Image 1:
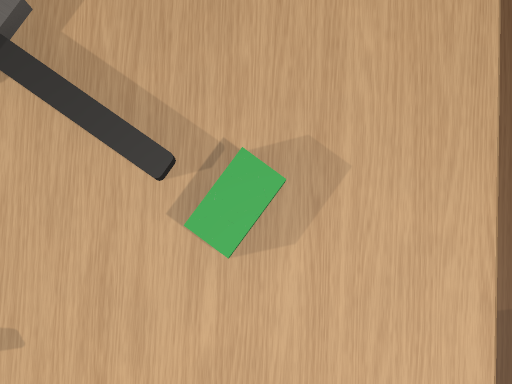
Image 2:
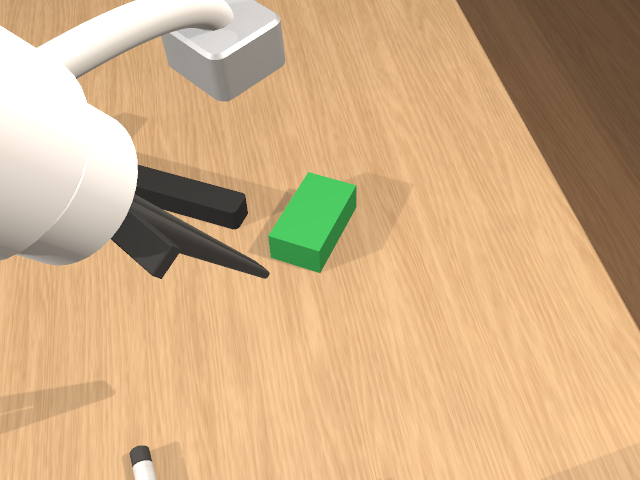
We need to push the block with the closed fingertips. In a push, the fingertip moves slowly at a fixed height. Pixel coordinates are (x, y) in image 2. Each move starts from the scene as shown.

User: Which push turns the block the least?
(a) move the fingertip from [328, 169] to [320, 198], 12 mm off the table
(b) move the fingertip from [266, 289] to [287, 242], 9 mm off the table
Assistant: (a)

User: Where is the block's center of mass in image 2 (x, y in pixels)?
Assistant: [314, 221]

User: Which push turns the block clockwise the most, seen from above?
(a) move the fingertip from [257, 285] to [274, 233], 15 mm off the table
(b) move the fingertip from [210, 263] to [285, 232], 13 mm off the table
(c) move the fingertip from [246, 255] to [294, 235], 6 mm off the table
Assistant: (a)
